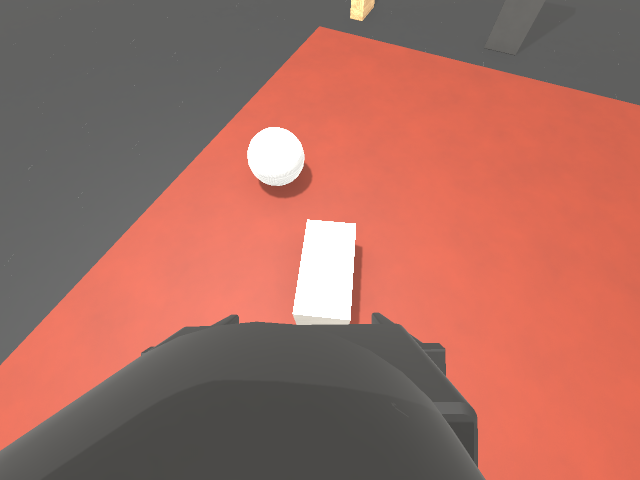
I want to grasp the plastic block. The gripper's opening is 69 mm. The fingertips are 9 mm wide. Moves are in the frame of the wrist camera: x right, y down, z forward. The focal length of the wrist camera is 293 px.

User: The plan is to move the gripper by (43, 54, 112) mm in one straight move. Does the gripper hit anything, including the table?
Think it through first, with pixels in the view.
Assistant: Path of the gripper's tip: (305, 321) to (358, 346)
Height above the table: 149 mm to 24 mm
Nothing is in the way.
Answer: No

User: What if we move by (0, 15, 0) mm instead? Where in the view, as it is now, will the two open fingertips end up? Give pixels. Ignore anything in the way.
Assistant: (239, 351) and (371, 349)

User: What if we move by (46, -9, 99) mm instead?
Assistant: (323, 279) and (404, 278)

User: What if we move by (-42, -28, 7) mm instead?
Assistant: (165, 267) and (291, 265)

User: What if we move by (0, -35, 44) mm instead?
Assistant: (257, 252) and (360, 250)
